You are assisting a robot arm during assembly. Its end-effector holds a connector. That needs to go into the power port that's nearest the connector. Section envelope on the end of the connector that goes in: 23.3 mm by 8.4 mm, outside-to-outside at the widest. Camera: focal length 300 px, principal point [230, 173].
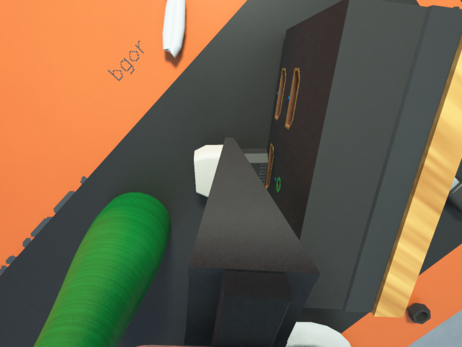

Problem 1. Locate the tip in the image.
[265, 170]

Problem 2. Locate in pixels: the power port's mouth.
[269, 168]

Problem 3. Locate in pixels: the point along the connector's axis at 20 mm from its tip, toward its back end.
[228, 171]

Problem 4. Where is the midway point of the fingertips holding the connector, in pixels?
[225, 167]

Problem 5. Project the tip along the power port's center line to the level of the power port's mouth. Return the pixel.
[271, 171]

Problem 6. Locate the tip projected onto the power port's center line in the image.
[264, 167]

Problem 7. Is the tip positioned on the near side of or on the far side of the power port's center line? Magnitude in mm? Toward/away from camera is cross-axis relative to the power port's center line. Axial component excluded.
Unclear from this view: somewhere between 8.0 mm to the near side and 4.0 mm to the far side. I'd look again from closer, or from another side.

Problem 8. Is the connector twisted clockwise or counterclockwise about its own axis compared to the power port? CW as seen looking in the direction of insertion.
clockwise

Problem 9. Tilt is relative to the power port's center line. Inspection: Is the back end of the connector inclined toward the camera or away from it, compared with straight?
The back end is inclined 2° away from the camera.

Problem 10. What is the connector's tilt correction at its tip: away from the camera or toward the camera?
The tip needs 2° away from the camera.
